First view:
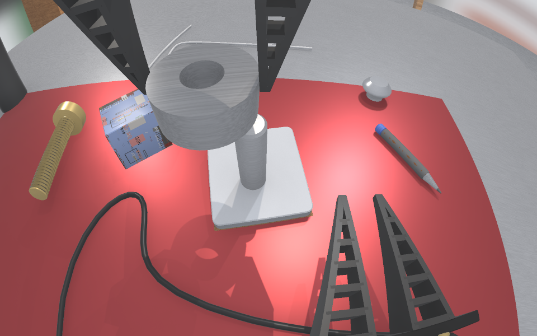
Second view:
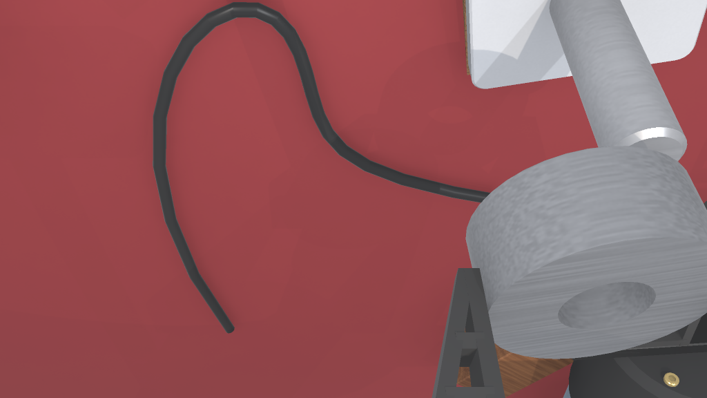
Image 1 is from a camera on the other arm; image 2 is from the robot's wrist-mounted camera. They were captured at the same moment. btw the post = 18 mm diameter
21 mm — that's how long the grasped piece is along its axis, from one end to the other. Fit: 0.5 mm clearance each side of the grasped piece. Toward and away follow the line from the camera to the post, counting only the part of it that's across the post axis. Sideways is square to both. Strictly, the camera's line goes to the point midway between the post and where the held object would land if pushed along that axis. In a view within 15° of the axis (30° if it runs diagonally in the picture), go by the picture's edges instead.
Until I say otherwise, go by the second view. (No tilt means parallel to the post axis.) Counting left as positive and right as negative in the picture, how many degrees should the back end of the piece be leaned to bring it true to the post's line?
2°
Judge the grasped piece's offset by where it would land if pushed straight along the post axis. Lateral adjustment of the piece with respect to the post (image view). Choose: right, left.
Right
